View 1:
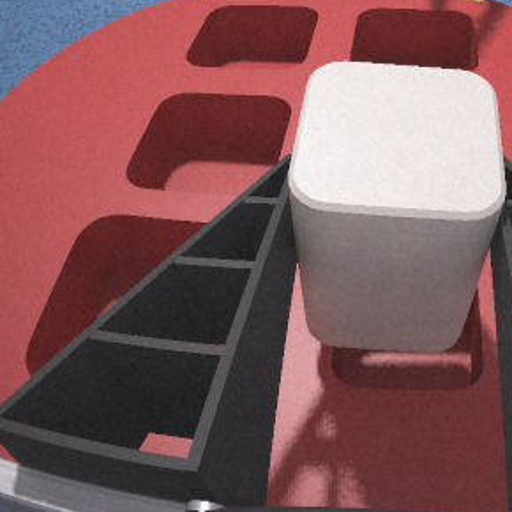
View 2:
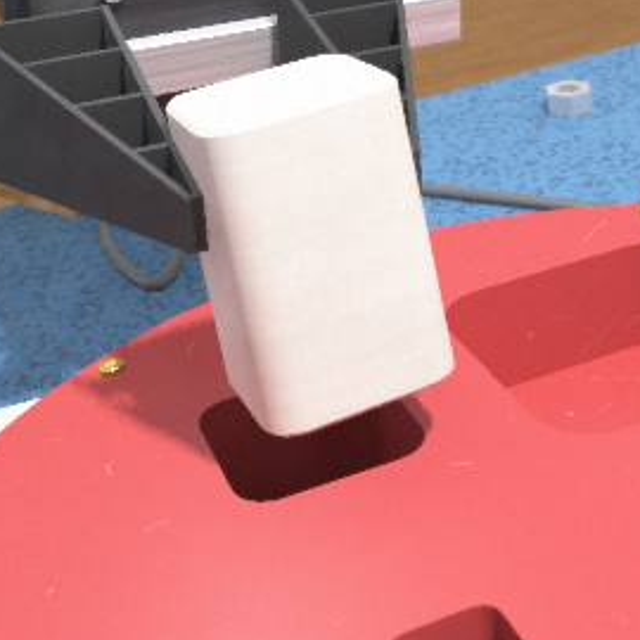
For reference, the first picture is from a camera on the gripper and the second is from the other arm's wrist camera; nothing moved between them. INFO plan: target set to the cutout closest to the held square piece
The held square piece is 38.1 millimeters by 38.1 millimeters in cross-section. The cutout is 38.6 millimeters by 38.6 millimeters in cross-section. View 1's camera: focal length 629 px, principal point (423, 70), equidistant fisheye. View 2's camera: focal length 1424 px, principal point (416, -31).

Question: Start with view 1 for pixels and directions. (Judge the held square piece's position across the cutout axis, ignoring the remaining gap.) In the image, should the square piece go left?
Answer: No

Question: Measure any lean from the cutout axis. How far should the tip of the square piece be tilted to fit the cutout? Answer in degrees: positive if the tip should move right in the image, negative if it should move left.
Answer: +3.0°

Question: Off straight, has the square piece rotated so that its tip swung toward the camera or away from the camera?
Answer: Away from the camera

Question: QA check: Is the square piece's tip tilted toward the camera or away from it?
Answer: The tip is tilted 6.8° away from the camera.

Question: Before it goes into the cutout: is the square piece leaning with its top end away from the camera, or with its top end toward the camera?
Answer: toward

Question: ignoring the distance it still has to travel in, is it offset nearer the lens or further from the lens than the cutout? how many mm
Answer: further from the lens, 5 mm
